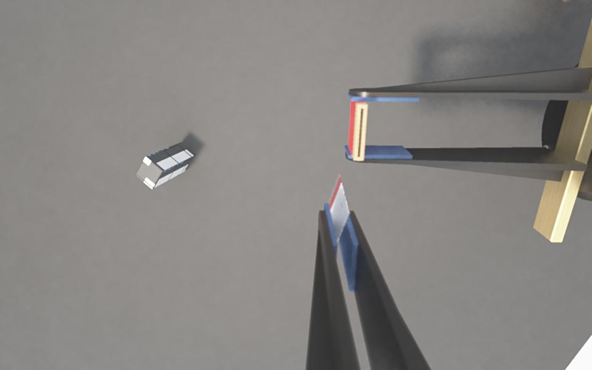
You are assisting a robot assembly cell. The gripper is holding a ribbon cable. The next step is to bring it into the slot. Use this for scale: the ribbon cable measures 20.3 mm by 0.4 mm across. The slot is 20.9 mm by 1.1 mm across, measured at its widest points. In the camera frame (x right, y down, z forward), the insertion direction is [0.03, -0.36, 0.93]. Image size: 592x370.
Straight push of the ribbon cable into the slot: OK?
Not yet. Swing the ribbon cable's back end 3° to the near side, pivoting on its tip. Turn it 17° counterclockwise, as seen from its back end. Shift the ribbon cable 20 mm right and 20 mm to the near side. Then guide it straight in.
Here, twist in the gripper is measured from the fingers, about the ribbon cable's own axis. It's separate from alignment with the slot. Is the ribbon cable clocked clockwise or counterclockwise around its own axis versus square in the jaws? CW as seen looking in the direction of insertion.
clockwise
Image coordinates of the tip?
[331, 194]
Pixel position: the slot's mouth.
[360, 133]
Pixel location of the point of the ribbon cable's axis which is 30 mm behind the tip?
[337, 230]
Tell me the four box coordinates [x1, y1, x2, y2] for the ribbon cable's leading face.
[323, 174, 339, 213]
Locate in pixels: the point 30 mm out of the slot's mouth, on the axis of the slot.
[372, 153]
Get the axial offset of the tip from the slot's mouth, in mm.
5 mm
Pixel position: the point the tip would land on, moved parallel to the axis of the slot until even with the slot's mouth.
[330, 189]
